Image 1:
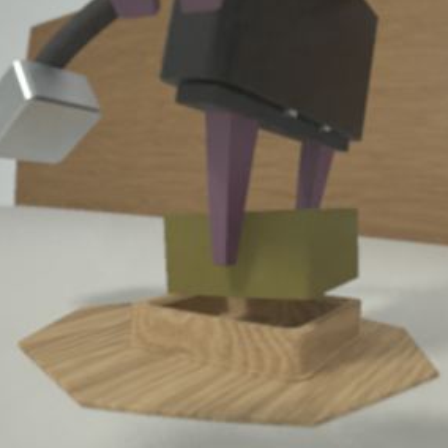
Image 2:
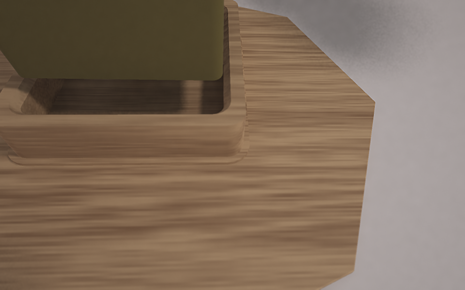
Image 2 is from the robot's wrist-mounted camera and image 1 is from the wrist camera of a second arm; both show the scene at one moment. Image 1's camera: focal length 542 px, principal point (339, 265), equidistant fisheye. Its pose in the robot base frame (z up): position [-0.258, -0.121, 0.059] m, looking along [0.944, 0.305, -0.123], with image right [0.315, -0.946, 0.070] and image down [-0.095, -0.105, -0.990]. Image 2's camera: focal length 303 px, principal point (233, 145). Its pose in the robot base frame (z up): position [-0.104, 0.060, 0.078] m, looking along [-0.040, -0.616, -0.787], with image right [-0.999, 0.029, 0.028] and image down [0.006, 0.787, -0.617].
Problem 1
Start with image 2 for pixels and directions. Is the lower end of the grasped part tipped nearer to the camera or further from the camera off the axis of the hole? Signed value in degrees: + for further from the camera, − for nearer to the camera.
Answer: 5
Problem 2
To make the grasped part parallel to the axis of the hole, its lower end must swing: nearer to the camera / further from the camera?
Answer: Nearer
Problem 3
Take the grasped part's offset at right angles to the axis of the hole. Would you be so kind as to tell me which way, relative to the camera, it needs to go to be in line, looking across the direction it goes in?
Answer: Toward the camera
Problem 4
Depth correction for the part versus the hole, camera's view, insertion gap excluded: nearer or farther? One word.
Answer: nearer
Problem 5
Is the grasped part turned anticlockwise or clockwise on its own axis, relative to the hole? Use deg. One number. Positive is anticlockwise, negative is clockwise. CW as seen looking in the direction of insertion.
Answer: 0
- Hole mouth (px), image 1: (253, 301)
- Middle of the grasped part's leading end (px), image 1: (268, 284)
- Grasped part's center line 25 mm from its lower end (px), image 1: (266, 218)
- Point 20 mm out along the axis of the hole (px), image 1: (256, 249)
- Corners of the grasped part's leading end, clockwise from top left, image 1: (164, 293), (239, 274), (360, 276), (310, 300)
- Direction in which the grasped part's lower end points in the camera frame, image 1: [0.02, 0.99, 0.11]
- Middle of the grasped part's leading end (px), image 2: (136, 17)
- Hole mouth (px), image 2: (137, 48)
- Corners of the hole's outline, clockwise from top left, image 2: (74, 4), (222, 5), (224, 109), (12, 109)
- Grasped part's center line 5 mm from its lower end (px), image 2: (132, 3)
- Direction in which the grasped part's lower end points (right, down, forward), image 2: [-0.04, 0.54, 0.84]
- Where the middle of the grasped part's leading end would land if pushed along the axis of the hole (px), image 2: (140, 37)
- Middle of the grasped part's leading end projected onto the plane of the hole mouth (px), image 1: (267, 304)
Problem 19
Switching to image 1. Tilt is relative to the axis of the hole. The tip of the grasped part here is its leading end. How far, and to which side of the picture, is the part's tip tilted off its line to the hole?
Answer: 5° to the right
